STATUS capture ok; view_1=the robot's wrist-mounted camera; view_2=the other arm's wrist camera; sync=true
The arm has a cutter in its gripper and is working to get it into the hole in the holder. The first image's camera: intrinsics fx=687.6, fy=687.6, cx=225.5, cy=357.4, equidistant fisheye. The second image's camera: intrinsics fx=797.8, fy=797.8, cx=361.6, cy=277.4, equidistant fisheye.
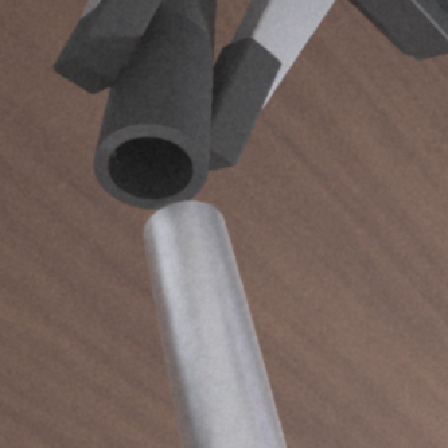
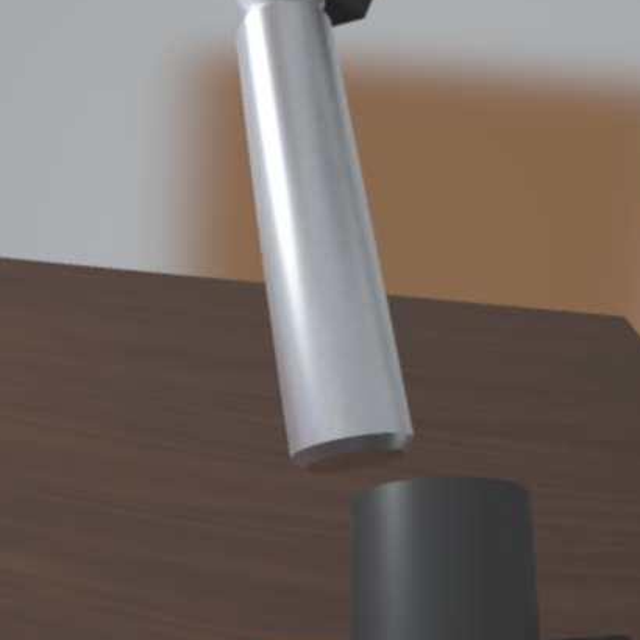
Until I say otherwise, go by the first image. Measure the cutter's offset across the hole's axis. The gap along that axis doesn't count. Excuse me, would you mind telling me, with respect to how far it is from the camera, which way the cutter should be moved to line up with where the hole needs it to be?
Nearer the camera

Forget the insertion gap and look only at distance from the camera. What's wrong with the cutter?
Too far from the camera.

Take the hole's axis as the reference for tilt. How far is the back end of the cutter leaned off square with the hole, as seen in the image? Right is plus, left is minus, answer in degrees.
12°

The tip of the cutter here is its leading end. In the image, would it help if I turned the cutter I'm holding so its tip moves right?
Yes

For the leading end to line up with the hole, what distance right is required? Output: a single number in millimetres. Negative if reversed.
-6

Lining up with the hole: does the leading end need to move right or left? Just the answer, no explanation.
Left
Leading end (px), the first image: (182, 224)
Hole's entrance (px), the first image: (150, 169)
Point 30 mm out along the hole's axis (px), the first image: (130, 336)
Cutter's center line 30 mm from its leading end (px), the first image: (222, 398)
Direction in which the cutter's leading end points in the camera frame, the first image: [-0.20, -0.83, 0.51]
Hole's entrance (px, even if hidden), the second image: (440, 502)
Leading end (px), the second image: (354, 461)
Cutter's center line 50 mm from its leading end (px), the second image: (288, 62)
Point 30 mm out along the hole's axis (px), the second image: (428, 239)
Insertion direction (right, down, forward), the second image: [0.00, 0.85, -0.52]
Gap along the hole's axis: 5 mm
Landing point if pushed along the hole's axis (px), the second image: (354, 508)
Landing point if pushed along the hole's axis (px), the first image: (184, 202)
